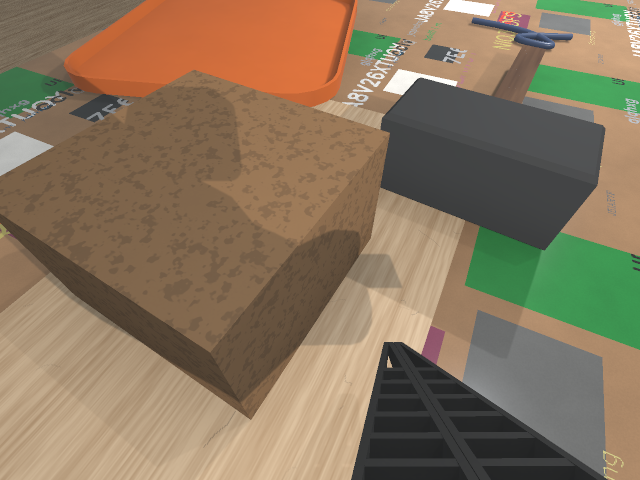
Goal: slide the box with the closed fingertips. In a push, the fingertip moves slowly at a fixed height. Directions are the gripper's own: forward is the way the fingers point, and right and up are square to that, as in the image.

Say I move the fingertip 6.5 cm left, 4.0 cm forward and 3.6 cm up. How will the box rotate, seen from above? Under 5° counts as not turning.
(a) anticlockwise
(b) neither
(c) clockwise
b

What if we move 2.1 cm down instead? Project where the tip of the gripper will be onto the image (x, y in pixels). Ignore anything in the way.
[391, 396]

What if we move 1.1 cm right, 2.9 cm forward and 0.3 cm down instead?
[401, 326]
